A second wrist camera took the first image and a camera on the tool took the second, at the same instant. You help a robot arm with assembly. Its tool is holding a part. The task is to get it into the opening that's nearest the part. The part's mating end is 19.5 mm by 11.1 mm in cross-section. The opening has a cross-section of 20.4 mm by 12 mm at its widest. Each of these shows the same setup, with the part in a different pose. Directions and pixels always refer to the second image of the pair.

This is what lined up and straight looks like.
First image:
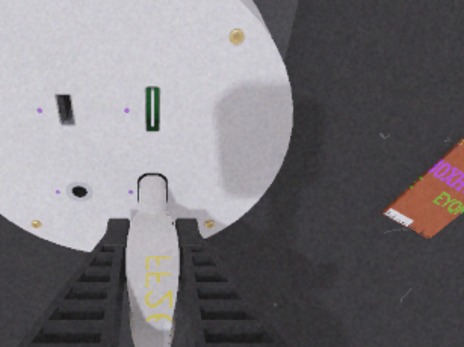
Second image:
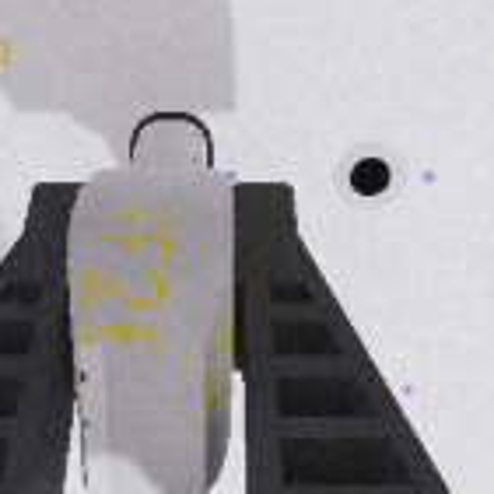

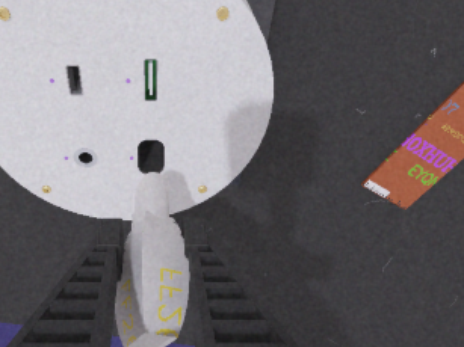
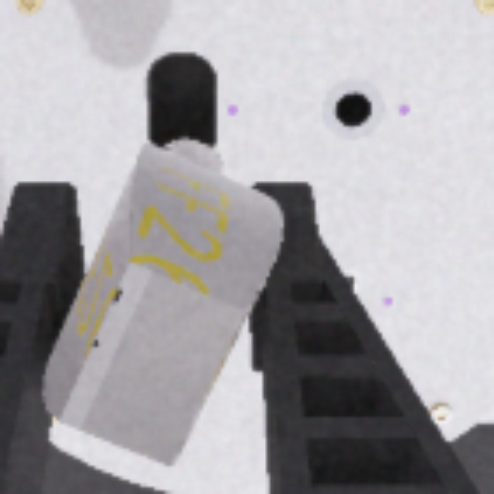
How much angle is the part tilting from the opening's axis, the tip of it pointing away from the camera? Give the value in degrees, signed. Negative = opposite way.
+8
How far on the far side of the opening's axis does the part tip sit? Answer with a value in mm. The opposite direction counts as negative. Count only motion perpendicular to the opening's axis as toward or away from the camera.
+6
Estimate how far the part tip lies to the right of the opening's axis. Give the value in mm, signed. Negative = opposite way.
+1

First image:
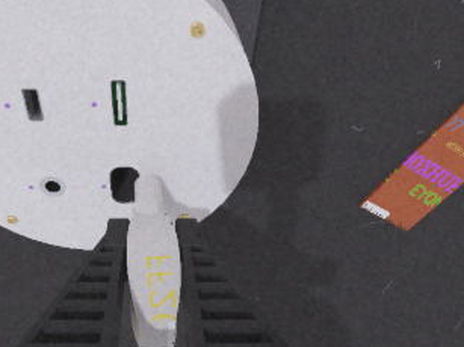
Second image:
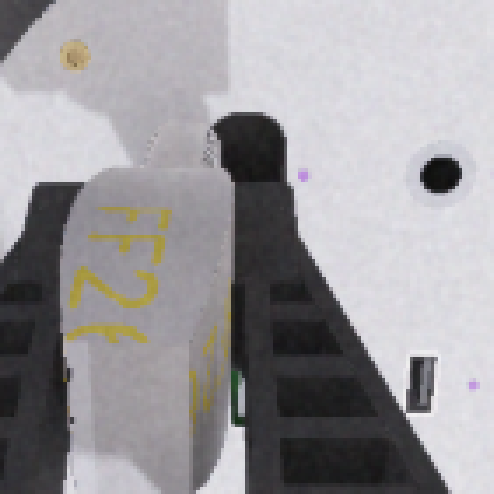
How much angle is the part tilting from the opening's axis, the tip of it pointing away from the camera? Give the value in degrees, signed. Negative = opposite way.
0
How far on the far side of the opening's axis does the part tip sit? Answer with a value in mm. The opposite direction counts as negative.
-1
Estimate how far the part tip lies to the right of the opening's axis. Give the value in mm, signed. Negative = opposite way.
-10
